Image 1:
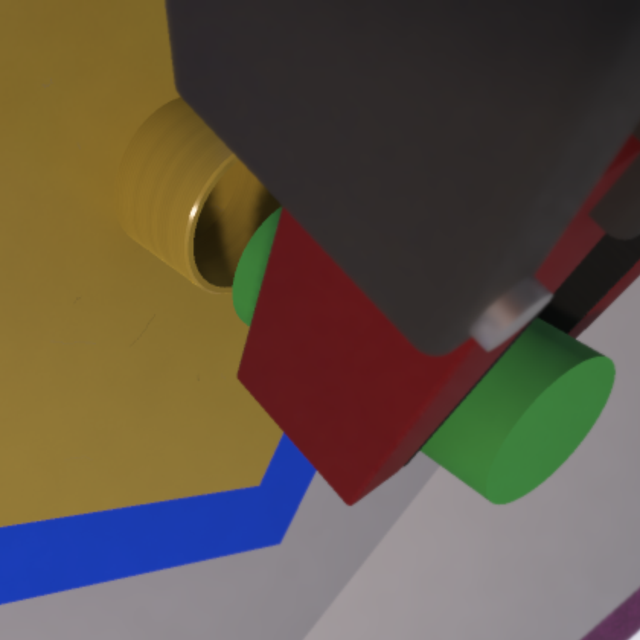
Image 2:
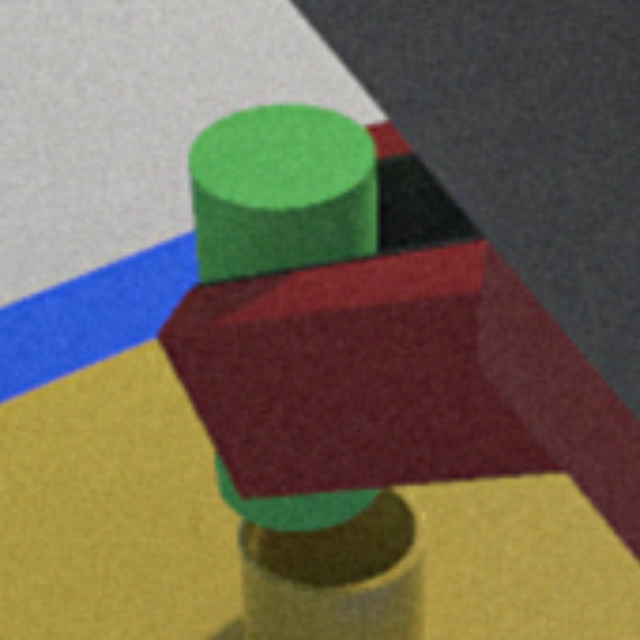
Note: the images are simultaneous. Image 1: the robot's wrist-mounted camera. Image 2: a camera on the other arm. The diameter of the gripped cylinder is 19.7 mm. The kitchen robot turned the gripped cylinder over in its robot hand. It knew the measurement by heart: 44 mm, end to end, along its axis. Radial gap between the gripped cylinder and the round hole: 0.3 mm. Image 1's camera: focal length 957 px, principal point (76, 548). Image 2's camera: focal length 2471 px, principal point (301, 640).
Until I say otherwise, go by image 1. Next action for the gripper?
Shift the gripped cylinder 2.2 mm up in the image and 3.0 mm towards the camera. Then guide it straight in.
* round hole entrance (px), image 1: (250, 220)
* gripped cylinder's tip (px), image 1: (287, 264)
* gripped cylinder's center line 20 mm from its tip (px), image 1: (392, 331)
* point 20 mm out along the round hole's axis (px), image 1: (350, 283)
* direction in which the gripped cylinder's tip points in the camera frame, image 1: [-0.54, -0.61, 0.58]
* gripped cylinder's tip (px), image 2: (299, 475)
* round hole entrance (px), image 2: (331, 529)
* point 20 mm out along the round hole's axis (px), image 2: (325, 398)
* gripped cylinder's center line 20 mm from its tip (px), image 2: (292, 339)
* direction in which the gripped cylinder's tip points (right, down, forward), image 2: [0.04, 0.71, 0.70]
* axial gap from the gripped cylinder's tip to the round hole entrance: 7.5 mm
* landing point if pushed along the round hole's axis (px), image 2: (302, 522)
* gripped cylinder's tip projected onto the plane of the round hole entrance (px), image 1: (252, 242)
